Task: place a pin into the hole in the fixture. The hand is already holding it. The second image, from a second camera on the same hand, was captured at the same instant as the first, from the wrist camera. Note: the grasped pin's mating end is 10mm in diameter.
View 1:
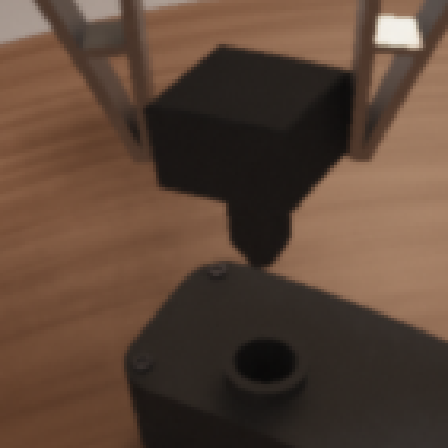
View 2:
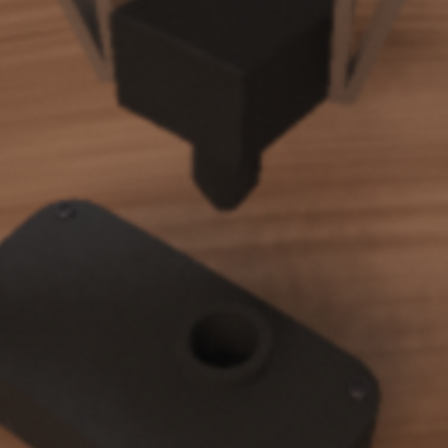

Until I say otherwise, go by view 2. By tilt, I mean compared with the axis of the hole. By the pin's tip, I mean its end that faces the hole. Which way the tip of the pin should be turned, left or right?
It should be turned to the right.

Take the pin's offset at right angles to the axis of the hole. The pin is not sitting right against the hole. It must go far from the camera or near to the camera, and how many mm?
Near to the camera, by 2.8 mm.

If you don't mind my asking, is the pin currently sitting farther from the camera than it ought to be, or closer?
farther

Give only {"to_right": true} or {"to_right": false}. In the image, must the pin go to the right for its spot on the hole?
{"to_right": false}
